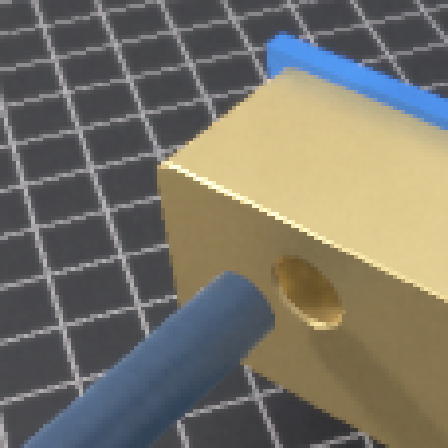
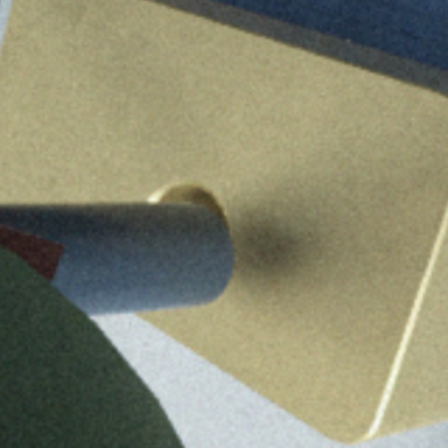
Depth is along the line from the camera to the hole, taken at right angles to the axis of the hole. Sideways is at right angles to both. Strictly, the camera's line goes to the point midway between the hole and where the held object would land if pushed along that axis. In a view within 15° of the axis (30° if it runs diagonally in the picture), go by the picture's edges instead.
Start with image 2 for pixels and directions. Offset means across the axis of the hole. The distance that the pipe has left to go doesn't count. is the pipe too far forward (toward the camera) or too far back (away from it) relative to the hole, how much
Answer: too far forward, 9 mm
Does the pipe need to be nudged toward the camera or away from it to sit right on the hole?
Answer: Away from it
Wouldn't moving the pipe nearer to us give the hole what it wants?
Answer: No
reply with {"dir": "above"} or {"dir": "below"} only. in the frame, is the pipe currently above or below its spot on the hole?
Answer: {"dir": "below"}
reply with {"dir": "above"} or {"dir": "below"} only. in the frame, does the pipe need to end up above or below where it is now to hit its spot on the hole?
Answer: {"dir": "above"}
